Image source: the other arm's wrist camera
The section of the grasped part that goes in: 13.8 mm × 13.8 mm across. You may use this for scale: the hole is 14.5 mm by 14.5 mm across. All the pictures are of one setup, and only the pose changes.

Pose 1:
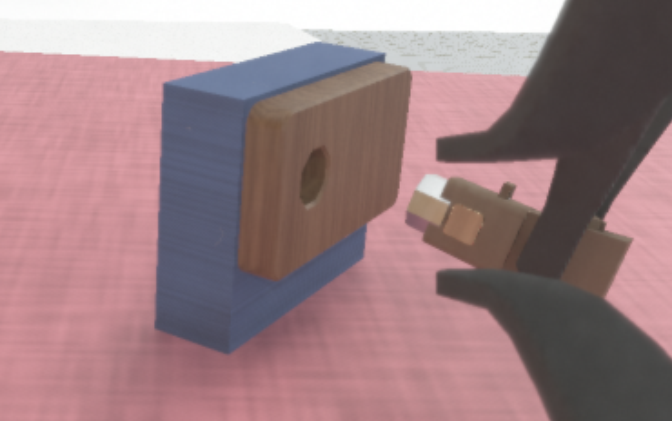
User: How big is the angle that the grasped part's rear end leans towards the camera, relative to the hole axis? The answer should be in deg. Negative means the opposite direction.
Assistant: -4
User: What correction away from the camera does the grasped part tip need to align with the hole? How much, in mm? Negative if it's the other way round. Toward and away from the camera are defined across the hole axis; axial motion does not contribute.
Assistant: -3
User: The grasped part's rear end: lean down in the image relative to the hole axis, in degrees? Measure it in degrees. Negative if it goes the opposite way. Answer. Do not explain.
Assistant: 11
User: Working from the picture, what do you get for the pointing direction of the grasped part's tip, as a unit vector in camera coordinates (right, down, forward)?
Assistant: [-0.83, -0.41, 0.39]

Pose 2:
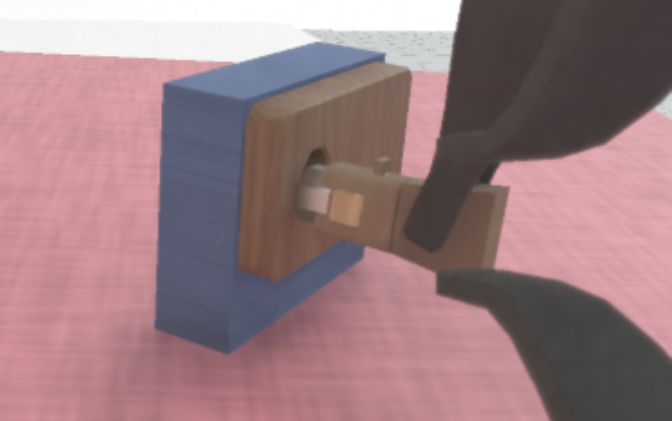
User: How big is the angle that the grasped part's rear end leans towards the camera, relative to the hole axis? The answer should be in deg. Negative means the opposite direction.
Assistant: -1
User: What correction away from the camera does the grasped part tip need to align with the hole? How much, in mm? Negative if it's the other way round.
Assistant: 4
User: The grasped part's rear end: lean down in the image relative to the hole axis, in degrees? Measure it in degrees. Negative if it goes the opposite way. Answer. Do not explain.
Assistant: 0
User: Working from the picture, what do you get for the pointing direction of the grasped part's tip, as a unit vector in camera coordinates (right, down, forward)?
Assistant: [-0.87, -0.22, 0.45]

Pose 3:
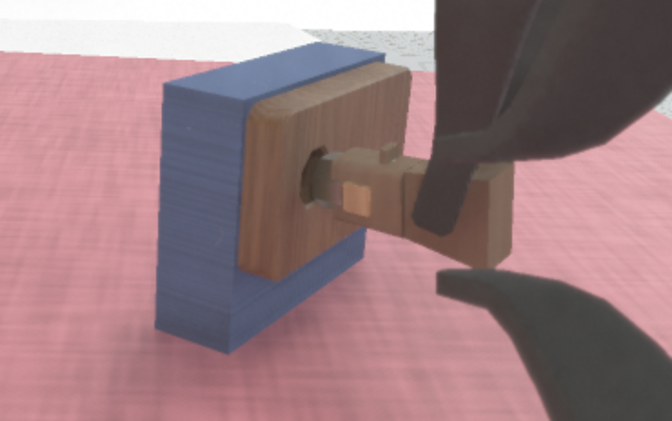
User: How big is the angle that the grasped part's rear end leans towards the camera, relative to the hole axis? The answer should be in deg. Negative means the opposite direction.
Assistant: 9
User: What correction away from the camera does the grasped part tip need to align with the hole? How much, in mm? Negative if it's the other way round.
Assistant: -2
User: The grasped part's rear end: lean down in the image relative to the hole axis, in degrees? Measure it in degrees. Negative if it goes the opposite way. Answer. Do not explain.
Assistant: -1
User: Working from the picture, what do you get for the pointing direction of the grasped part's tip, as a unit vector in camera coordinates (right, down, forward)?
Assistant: [-0.78, -0.20, 0.60]

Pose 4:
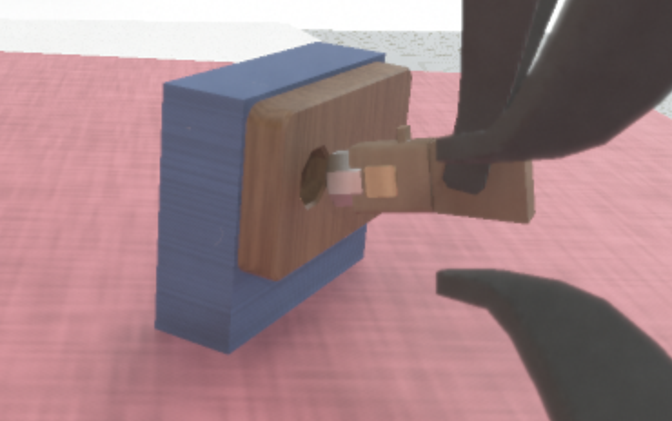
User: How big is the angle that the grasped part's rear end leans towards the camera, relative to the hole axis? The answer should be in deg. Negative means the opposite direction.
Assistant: -4
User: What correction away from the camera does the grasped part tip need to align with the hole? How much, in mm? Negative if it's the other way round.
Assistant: -3
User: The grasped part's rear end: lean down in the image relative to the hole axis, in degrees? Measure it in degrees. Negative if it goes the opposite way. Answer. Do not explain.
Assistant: -15
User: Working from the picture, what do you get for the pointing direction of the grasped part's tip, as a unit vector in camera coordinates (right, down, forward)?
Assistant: [-0.92, 0.03, 0.40]

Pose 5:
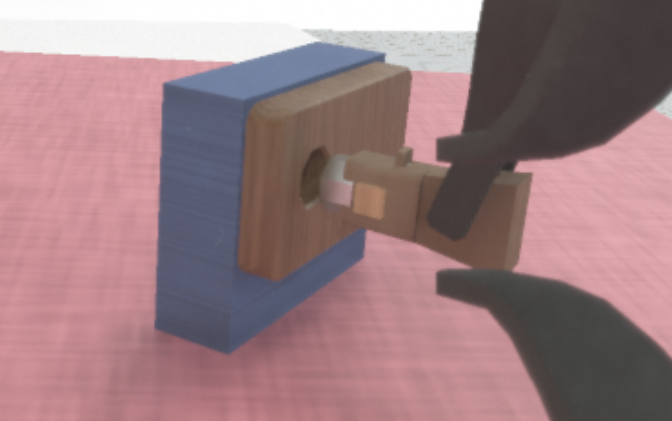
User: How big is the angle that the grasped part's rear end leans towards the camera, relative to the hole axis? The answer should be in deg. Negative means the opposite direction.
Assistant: 0
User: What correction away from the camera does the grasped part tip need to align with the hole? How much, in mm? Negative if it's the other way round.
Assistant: 0
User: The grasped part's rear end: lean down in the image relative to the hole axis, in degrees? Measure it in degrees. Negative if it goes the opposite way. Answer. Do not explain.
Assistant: 0
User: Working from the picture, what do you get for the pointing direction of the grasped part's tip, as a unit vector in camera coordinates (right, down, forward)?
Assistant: [-0.86, -0.22, 0.47]

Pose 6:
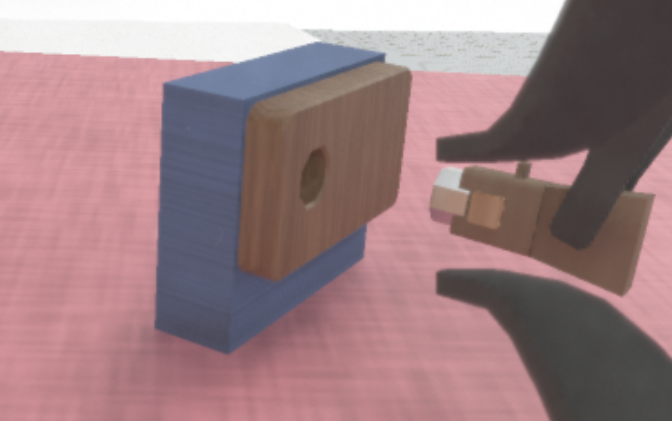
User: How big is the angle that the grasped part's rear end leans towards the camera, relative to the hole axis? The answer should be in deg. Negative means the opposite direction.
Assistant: -1
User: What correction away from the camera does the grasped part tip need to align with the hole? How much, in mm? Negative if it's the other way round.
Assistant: -11
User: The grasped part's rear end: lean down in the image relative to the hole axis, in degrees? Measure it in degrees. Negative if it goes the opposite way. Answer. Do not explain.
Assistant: 1
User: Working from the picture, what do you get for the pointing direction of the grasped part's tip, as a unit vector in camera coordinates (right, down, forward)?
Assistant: [-0.86, -0.24, 0.45]

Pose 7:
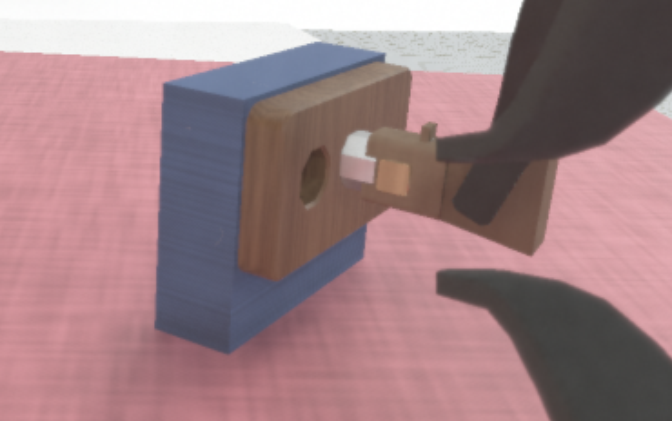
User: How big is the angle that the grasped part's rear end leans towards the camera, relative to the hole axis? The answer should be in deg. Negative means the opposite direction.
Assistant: -3
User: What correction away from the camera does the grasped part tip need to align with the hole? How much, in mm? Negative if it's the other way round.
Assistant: 4
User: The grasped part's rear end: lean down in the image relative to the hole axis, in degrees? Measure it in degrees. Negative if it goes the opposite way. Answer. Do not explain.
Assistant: 0
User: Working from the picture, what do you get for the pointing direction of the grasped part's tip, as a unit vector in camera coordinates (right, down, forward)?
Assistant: [-0.88, -0.22, 0.42]

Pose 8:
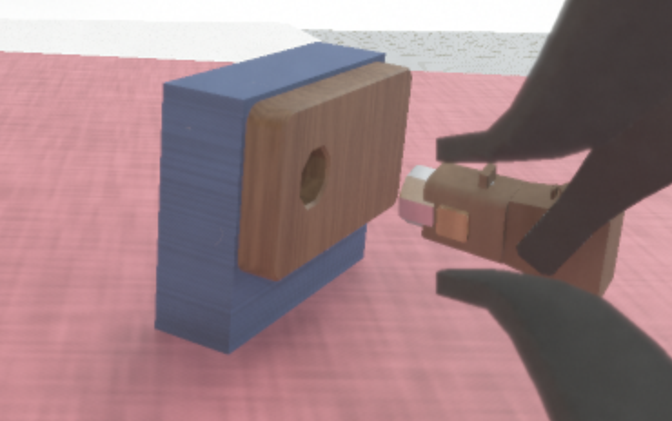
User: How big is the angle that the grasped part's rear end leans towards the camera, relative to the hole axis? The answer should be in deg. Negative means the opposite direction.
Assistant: 2
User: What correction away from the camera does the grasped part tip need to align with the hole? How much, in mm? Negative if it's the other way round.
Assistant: 1
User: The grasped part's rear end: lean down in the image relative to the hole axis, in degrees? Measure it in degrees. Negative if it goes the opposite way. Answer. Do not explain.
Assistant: 2
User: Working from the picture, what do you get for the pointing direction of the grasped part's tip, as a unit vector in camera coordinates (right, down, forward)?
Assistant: [-0.83, -0.26, 0.49]
